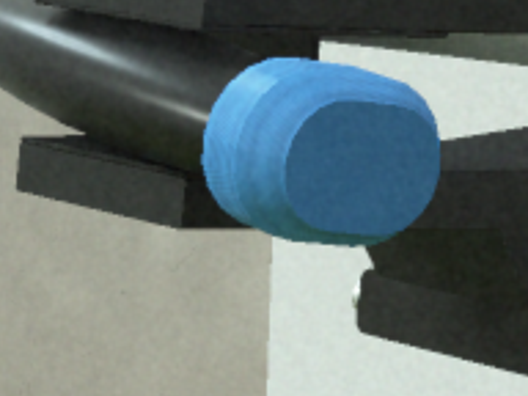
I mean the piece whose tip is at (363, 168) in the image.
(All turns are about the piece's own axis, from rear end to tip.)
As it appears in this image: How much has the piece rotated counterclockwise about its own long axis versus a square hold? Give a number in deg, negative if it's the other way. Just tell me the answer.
-4
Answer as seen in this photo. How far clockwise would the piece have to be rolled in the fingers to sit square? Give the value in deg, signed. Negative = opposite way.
-4
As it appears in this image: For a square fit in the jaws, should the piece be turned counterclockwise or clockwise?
counterclockwise
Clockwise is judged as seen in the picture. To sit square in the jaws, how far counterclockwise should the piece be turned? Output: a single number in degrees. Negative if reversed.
+4
